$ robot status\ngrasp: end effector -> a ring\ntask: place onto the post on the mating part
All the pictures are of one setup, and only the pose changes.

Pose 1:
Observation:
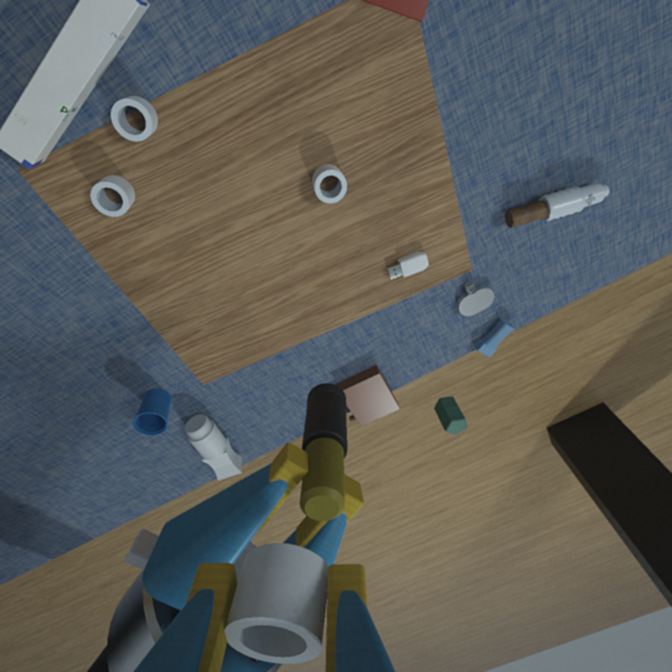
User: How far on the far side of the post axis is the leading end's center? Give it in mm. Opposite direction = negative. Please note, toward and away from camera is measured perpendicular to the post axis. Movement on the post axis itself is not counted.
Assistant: -3
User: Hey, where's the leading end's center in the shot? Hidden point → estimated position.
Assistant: (286, 567)
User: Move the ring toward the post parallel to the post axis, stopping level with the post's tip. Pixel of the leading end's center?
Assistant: (295, 499)

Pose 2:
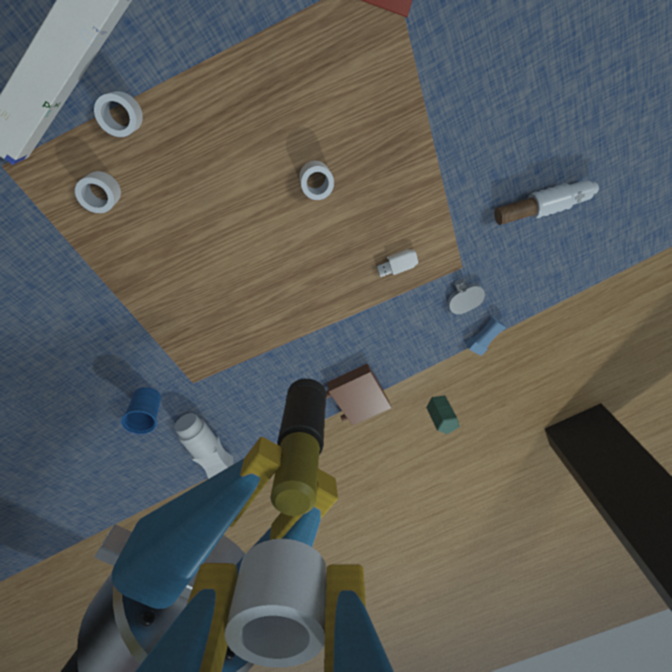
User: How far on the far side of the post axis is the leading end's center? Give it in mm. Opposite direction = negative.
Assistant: 0
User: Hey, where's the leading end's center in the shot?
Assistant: (284, 568)
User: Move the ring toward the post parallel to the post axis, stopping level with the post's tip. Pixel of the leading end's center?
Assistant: (292, 502)

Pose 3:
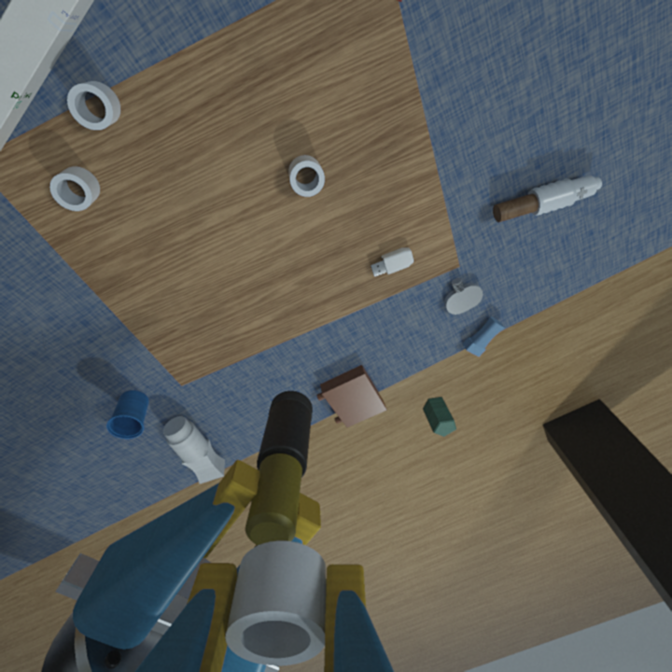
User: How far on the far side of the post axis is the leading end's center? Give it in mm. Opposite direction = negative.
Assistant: -1
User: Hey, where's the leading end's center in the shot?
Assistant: (283, 568)
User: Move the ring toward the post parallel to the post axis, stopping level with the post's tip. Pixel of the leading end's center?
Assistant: (287, 535)

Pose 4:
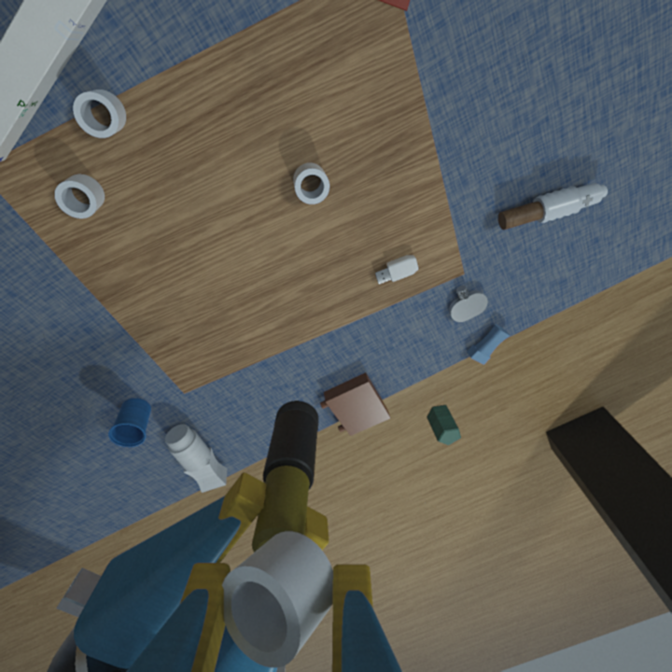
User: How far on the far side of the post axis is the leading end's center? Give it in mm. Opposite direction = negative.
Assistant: -1
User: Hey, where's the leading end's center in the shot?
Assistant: (298, 573)
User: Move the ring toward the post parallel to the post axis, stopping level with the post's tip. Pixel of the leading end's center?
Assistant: (300, 551)

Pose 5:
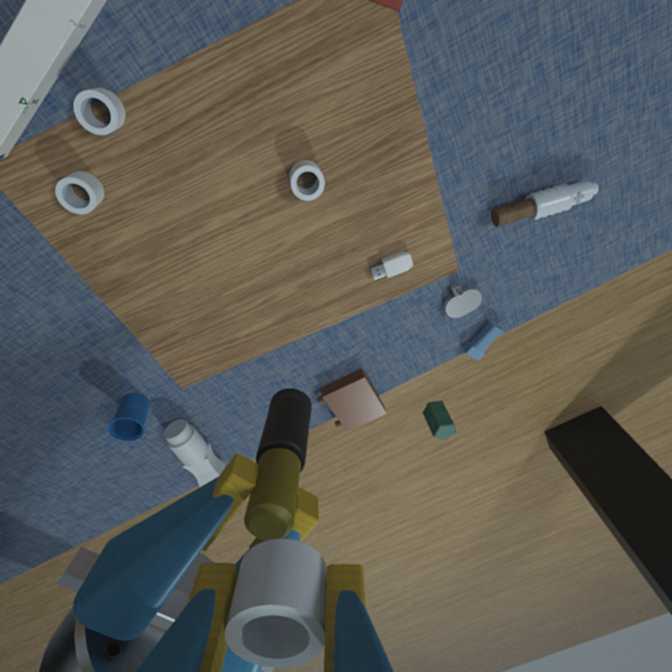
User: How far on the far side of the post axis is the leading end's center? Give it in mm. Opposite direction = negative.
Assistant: 0
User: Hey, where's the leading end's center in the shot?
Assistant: (284, 569)
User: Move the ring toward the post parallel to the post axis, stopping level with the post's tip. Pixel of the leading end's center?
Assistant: (289, 530)

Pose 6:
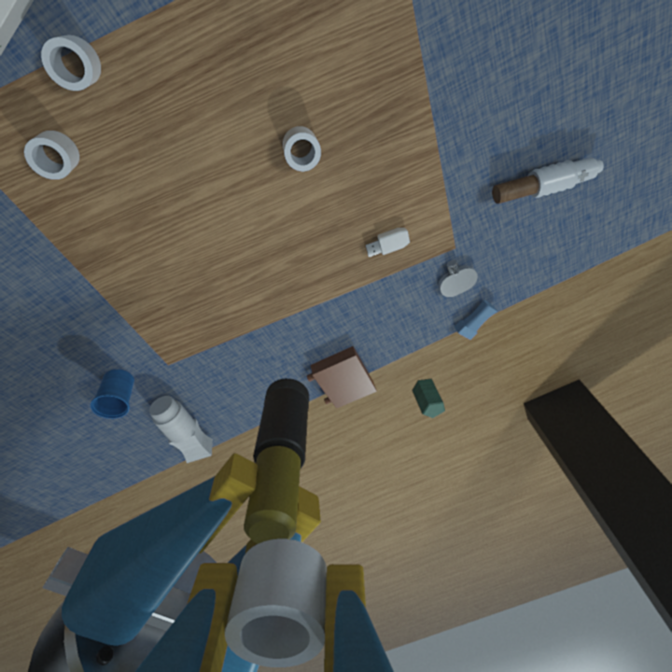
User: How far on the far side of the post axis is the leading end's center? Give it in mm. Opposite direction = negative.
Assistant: 4
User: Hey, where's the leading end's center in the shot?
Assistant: (284, 568)
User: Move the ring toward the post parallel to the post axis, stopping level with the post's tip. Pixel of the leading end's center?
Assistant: (286, 542)
